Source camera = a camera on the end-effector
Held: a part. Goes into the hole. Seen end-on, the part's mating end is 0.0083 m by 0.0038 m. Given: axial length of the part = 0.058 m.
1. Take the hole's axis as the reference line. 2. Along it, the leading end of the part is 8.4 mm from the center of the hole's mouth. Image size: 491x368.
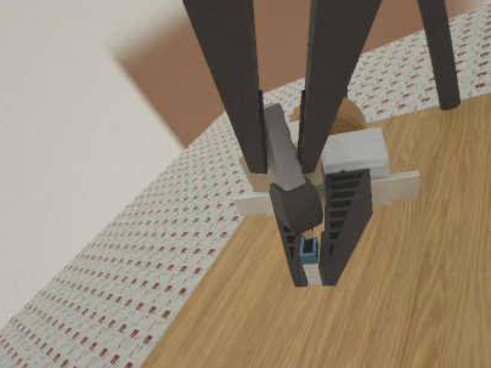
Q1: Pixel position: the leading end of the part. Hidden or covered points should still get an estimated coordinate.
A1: (306, 235)
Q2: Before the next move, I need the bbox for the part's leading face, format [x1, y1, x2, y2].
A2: [300, 230, 313, 240]
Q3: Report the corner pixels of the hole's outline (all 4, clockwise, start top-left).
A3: (304, 239), (313, 238), (312, 252), (302, 252)
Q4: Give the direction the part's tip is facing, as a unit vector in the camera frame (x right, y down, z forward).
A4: [0.32, 0.84, 0.44]
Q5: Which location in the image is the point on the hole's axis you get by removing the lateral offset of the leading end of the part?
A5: (304, 233)
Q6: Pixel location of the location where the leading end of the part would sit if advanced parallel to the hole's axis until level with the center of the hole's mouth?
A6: (310, 247)
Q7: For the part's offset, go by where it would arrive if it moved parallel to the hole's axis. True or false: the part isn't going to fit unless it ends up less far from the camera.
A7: False
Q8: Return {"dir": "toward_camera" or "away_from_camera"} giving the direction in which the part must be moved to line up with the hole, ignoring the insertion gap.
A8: {"dir": "away_from_camera"}
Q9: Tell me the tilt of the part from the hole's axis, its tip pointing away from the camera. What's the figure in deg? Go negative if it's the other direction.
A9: -16
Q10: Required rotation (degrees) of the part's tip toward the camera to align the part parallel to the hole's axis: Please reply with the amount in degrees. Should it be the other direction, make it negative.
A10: -16
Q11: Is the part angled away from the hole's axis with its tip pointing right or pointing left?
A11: Right
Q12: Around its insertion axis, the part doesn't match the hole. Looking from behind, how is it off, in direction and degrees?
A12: Counter-clockwise by 32°
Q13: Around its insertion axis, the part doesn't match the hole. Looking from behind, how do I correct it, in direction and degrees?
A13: Clockwise by 32°
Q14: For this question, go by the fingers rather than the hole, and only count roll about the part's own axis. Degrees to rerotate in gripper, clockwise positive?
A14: +19°
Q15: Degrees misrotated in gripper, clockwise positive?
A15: -19°
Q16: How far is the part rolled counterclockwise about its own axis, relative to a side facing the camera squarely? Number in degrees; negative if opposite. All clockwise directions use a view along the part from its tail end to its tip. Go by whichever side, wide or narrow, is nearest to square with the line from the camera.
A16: 15
